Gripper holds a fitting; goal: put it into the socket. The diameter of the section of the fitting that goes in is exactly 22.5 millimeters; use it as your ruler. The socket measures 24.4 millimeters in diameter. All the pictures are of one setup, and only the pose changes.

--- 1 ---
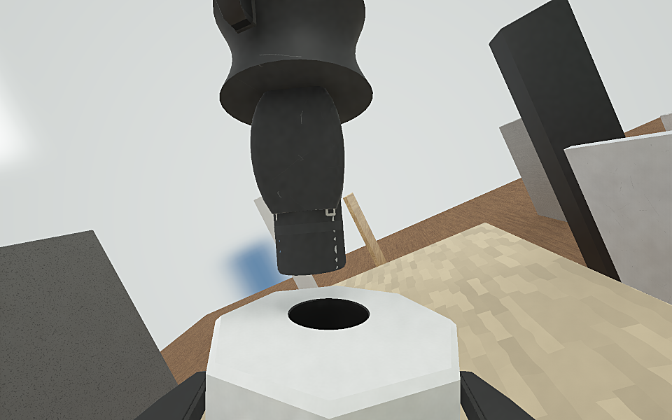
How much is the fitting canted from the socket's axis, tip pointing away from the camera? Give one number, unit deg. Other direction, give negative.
-2
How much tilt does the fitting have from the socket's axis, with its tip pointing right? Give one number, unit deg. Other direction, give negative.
5
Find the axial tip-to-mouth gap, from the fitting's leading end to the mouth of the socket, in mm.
12.4 mm

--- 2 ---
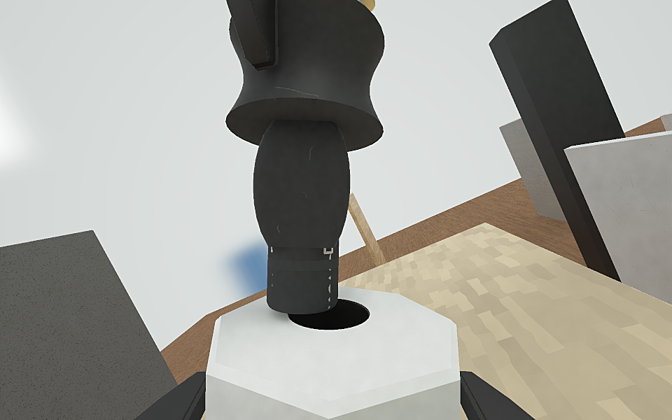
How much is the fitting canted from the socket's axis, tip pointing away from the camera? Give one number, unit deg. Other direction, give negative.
-2
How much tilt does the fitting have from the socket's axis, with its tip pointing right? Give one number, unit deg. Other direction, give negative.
-1
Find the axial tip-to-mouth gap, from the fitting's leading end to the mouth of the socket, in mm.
2.0 mm

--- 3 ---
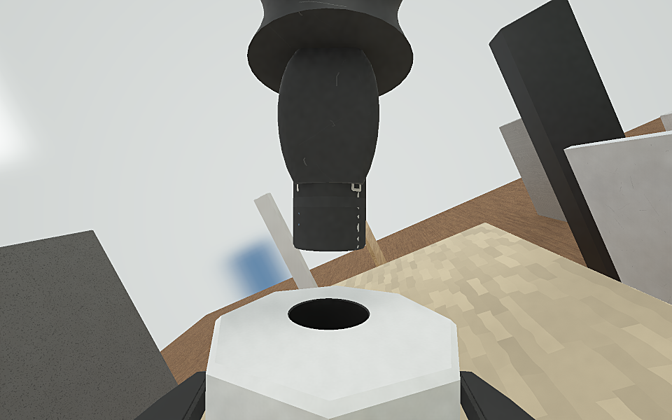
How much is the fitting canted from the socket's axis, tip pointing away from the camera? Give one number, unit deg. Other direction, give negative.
0
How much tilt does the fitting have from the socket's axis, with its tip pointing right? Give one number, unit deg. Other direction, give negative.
0
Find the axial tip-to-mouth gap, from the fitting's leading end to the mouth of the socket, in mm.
20.2 mm

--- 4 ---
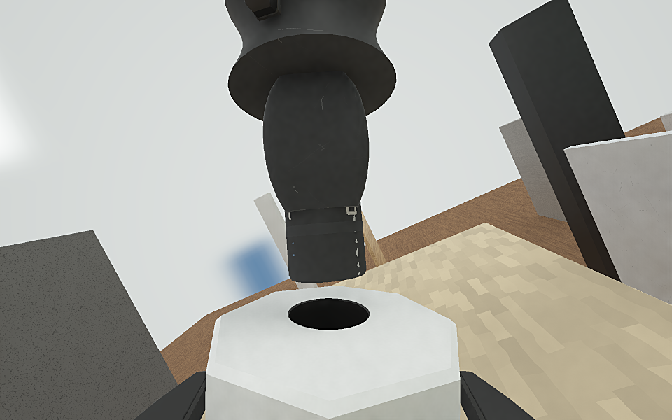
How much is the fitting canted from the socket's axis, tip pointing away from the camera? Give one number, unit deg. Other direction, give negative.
-4
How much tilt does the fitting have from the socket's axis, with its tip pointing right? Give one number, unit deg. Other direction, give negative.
5
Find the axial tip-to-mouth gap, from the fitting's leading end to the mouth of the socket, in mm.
12.5 mm

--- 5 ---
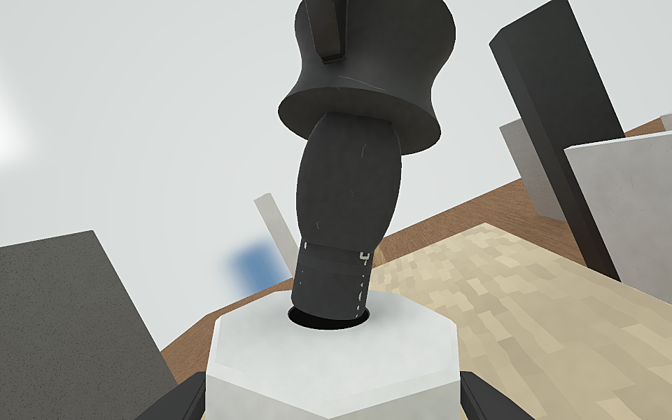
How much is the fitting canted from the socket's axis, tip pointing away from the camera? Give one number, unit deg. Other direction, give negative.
-3
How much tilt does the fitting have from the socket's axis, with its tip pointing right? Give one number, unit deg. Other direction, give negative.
-9
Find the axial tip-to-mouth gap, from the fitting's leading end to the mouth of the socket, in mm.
2.6 mm

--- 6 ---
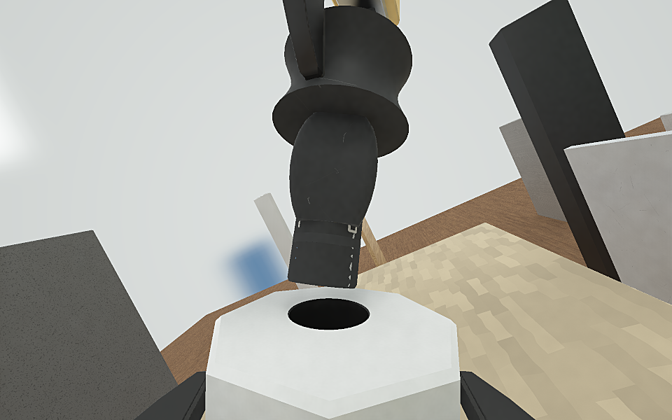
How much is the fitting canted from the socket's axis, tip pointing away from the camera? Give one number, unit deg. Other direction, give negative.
-13
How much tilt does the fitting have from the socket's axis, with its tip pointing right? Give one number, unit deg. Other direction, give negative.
-6
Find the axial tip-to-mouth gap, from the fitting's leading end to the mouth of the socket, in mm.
7.7 mm
